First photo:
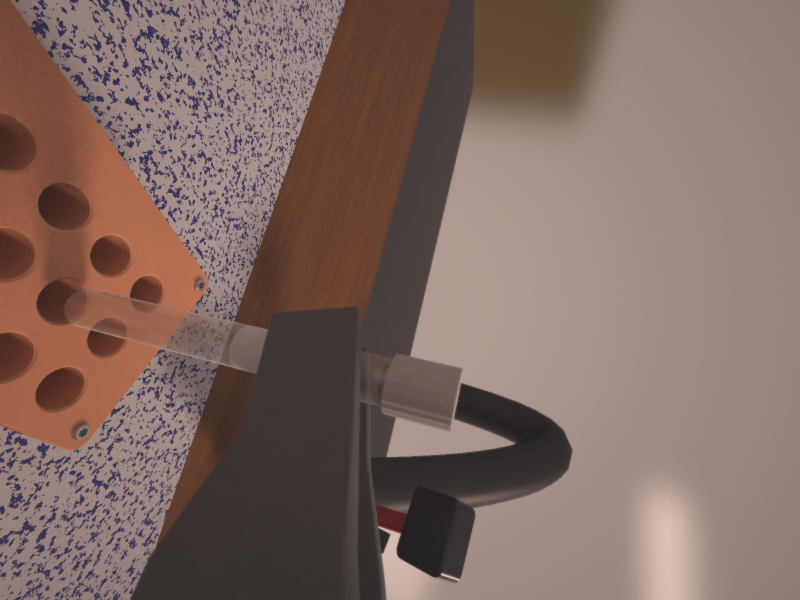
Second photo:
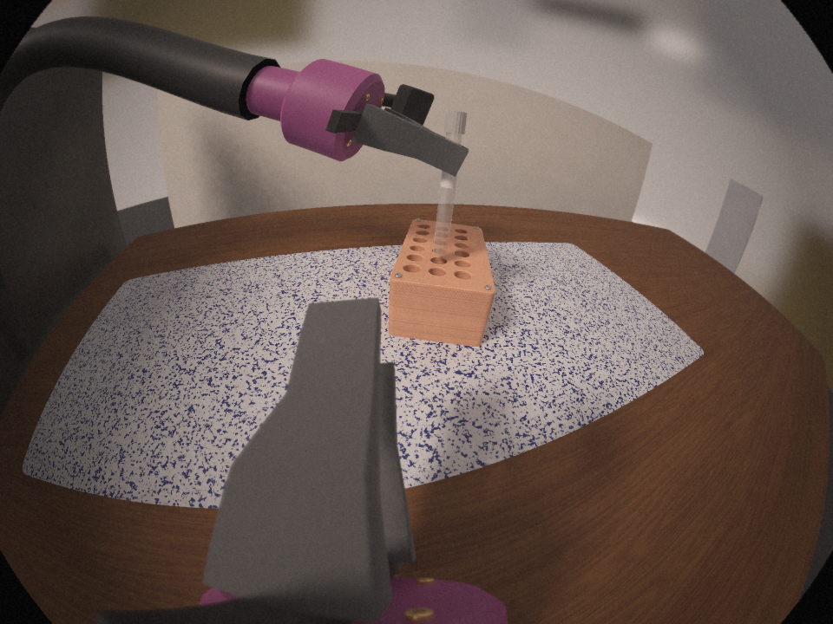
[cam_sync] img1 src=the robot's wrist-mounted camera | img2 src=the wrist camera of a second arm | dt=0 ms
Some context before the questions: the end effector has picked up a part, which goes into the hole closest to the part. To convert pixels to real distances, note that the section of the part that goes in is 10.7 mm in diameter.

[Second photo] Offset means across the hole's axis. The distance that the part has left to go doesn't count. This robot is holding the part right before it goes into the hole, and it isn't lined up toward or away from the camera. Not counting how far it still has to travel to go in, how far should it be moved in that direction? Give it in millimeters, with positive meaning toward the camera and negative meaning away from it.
-0.8 mm
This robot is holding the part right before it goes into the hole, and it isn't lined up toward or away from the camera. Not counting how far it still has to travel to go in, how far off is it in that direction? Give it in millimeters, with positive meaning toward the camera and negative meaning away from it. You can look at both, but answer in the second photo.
+0.8 mm
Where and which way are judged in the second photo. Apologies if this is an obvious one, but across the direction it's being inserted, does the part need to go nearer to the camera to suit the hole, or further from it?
further
